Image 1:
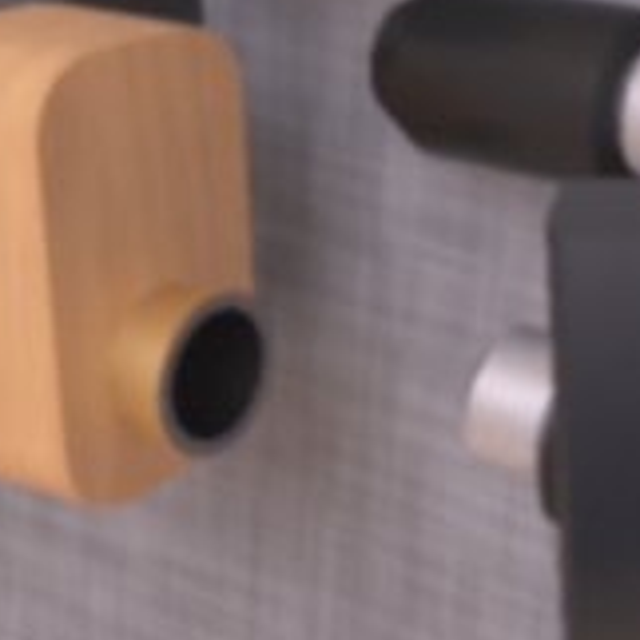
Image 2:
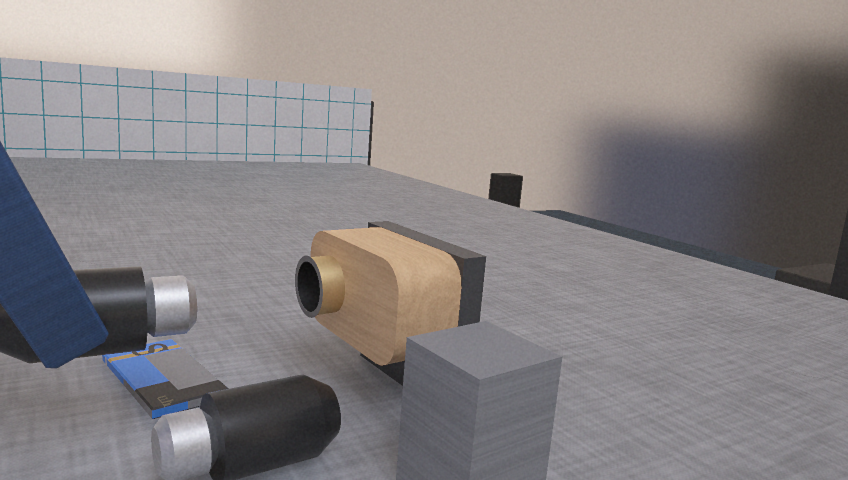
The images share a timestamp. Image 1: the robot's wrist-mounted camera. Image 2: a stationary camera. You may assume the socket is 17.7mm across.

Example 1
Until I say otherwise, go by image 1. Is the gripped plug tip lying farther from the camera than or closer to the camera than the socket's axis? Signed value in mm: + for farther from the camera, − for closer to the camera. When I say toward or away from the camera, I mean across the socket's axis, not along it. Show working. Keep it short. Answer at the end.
Image 1: tip at (489, 387), socket at (218, 374)
Image 2: tip at (193, 303), socket at (308, 286)
Let g be the gap along the axis, d the offset away from image 1's camera, and s the offset downward in image 1
s ≈ -6.5 mm
In image 1 it looks 29.2 mm out along the axis: 0.79 g + 0.61 d + 0.01 s = 29.2
In image 2 it looks 0.9 mm across the axis (down is positive): 0.67 d - 0.74 s = 0.9
Solving: g = 41.6 mm, d = -5.8 mm
=> -5.8
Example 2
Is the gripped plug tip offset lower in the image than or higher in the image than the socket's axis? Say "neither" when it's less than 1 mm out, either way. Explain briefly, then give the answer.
Tip at (489, 387), socket at (218, 374)
Gap along the axis ≈ 41.6 mm
Pushed straight in, it lands at (203, 317)
Its miss has a component of 51.7 px up in the image
Scale that way ≈ 8.0 px/mm
Offset = 51.7 / 8.0 = 6.5 mm
=> Higher
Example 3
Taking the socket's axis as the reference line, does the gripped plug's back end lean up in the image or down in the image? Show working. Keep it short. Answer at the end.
Tip at (489, 387)
10 mm back along its center line: (563, 414)
If it were straight, that would be at (564, 406)
The difference has a component of 8.1 px down in the image
At about 8.84 px/mm, that's 8.1 / 8.84 = 0.9 mm
Its back end leans asin(0.9 / 10) = 5° that way, so its tip points up in the image
=> Down
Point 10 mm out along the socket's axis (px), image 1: (282, 391)
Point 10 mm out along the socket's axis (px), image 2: (281, 289)
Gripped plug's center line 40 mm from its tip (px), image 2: (35, 317)
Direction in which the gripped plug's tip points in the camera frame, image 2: [0.86, -0.03, 0.50]
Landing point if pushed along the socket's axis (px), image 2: (319, 287)
